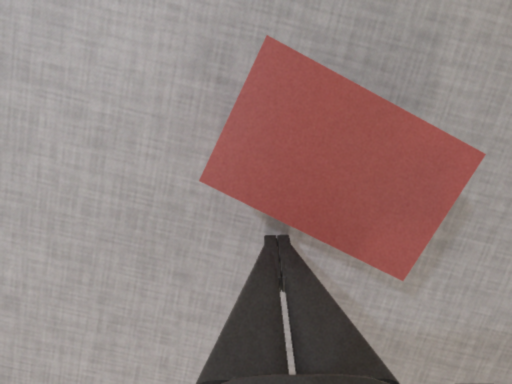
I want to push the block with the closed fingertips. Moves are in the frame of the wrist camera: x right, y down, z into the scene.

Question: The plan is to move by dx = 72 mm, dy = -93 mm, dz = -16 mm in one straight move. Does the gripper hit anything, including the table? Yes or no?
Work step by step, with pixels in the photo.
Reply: Path of the gripper's tip: [276, 241] to [406, 82]
Height above the table: 7 mm to 7 mm
After 16 mm, a finger hits the block at [304, 215].
Answer: Yes
